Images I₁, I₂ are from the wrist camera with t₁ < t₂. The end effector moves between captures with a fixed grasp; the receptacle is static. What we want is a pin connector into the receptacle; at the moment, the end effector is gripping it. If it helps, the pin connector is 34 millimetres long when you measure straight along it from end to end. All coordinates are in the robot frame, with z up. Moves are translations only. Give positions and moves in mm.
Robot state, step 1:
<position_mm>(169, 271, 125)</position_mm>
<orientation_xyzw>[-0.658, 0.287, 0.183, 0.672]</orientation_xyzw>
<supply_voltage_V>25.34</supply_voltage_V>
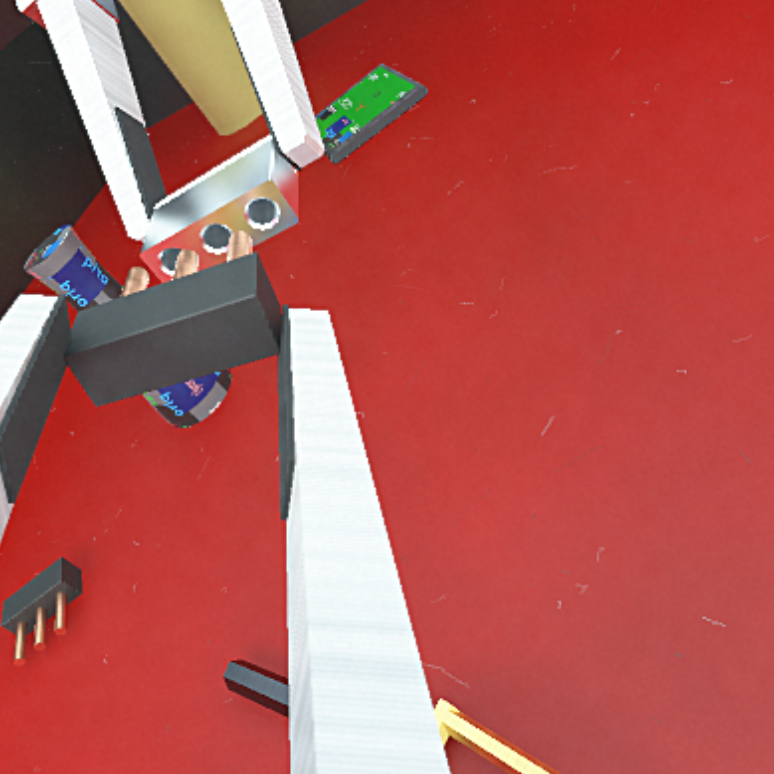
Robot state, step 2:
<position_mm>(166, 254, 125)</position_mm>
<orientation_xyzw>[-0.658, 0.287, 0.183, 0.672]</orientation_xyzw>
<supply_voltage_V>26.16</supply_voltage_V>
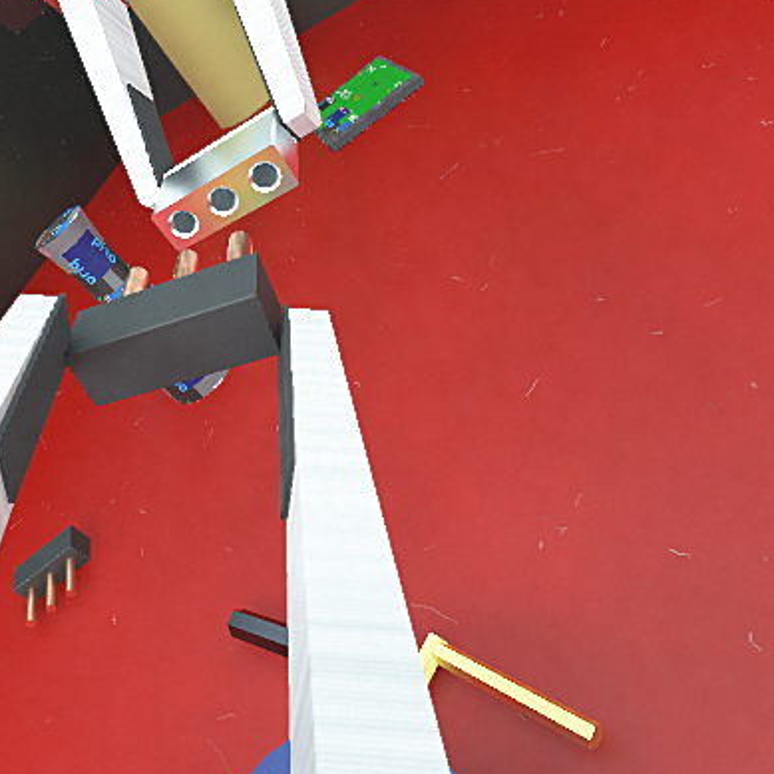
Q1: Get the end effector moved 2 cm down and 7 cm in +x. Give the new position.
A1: (236, 254, 105)
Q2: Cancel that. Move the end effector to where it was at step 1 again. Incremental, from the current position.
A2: (3, 17, 0)
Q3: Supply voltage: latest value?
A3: 26.16 V
